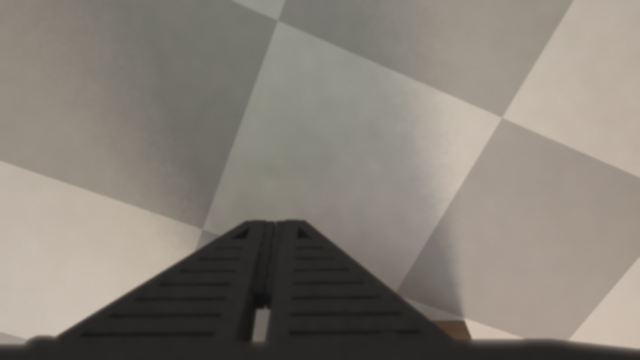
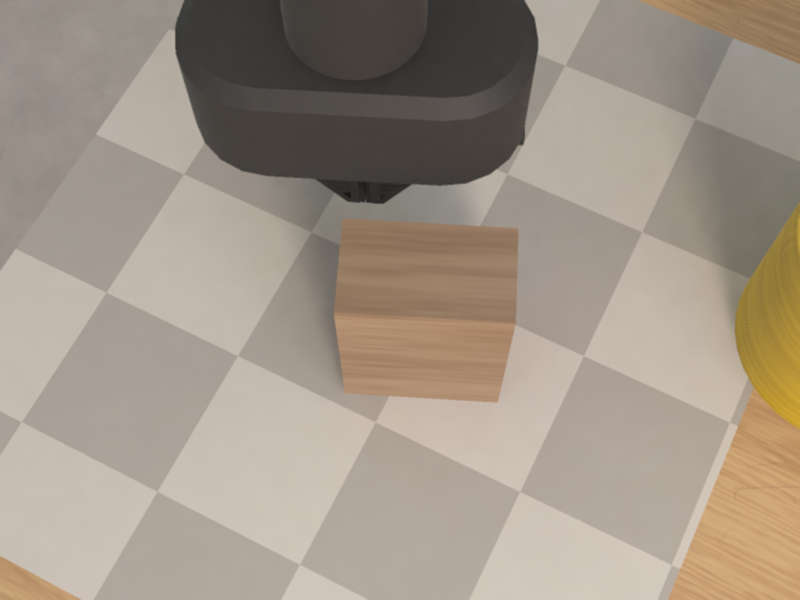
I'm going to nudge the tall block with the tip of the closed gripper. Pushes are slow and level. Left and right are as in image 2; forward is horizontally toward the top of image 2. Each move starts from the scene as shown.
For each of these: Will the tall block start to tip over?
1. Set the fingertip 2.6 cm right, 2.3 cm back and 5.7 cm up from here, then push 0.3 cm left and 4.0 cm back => Yes.
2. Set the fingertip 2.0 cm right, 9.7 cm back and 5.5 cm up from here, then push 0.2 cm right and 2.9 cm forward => Yes.
